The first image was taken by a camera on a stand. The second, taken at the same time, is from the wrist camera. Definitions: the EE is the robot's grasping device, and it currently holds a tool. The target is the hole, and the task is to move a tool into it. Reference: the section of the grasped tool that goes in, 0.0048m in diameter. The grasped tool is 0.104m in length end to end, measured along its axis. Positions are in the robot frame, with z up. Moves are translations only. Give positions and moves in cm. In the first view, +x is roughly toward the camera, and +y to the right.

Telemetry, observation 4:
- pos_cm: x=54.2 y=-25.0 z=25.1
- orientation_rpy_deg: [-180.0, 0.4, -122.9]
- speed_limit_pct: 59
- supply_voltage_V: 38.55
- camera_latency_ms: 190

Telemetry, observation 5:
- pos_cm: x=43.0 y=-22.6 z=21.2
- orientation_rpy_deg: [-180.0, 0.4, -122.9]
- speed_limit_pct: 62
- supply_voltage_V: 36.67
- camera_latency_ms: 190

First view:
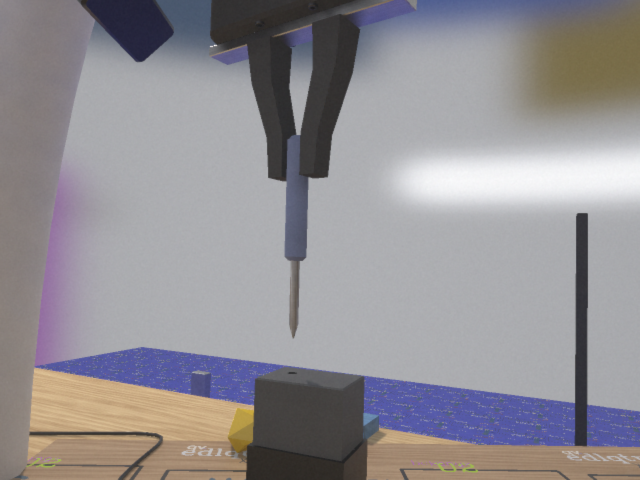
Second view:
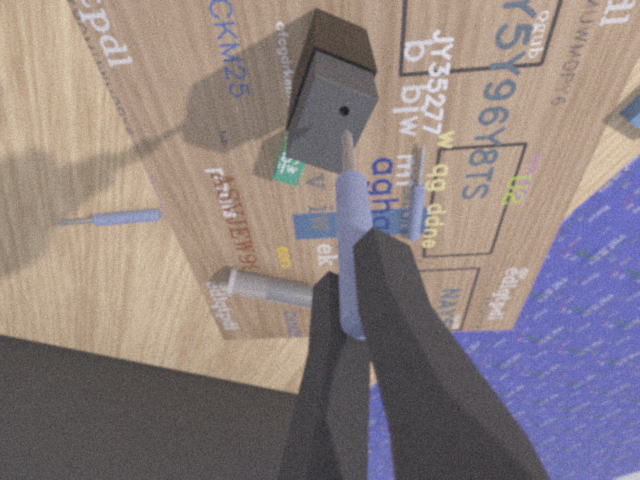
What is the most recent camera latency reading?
190 ms
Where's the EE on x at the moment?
43.0 cm
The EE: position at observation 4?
x=54.2 y=-25.0 z=25.1
